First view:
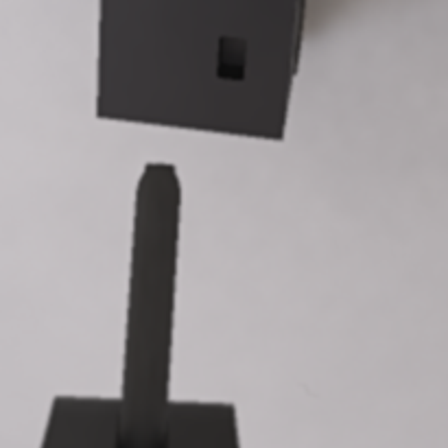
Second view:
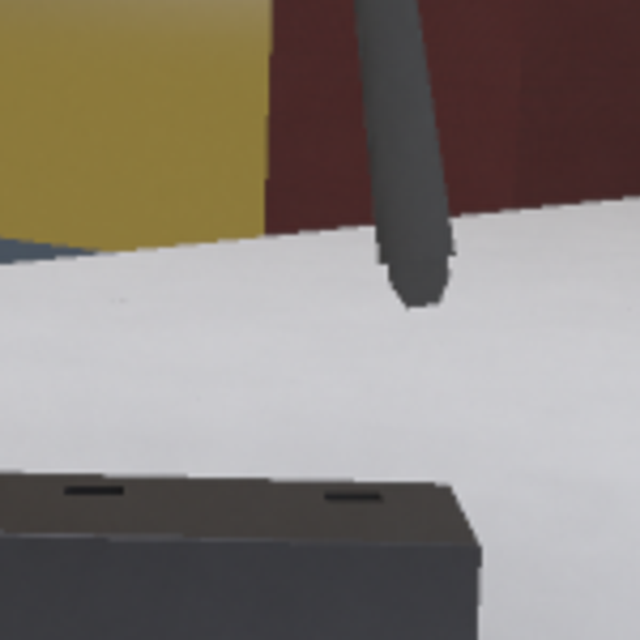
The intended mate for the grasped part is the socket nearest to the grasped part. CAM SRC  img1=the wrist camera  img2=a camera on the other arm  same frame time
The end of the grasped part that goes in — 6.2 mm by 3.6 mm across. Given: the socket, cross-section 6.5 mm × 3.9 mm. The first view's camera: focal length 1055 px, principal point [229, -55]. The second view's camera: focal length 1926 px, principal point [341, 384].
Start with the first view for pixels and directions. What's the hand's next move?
Swing the grasped part's back end 7° to the left and 11° further from the camera, pivoting on its tip. Move the grasped part 3.9 mm to the right and 7.2 mm nearer to the camera. Then guide it straight in.
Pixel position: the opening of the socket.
[231, 58]
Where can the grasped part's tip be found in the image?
[159, 179]
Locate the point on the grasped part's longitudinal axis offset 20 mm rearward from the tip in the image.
[154, 259]
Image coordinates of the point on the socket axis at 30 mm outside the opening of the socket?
[197, 174]
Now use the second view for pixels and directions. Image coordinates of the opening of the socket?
[353, 497]
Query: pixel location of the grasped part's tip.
[422, 306]
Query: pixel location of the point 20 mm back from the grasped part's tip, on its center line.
[399, 118]
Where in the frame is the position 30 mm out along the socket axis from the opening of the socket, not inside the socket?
[364, 226]
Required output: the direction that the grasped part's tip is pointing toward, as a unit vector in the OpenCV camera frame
[0.12, 0.99, 0.04]
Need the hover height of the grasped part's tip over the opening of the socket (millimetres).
22.3
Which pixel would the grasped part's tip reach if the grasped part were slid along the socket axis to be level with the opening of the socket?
[412, 510]
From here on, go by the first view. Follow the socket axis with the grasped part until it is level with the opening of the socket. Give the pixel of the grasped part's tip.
[190, 94]
